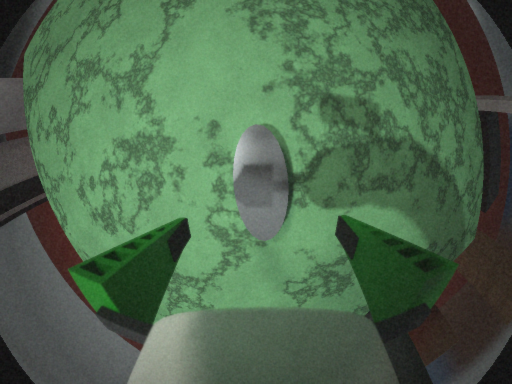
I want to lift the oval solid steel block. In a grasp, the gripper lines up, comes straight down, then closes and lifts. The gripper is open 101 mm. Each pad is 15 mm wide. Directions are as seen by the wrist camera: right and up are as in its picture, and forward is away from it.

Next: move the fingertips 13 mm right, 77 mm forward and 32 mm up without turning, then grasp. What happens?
It's held firmly, and lifts cleanly.

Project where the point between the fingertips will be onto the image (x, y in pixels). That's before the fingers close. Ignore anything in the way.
[272, 184]

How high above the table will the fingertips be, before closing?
9 mm

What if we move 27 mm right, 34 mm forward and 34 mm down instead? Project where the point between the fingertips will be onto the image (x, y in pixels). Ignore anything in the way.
[291, 258]

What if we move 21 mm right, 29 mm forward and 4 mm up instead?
[287, 216]

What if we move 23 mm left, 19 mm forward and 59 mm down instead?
[234, 291]

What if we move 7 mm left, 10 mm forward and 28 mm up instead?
[252, 186]

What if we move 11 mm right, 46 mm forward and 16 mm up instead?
[273, 201]

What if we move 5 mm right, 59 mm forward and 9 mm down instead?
[265, 225]
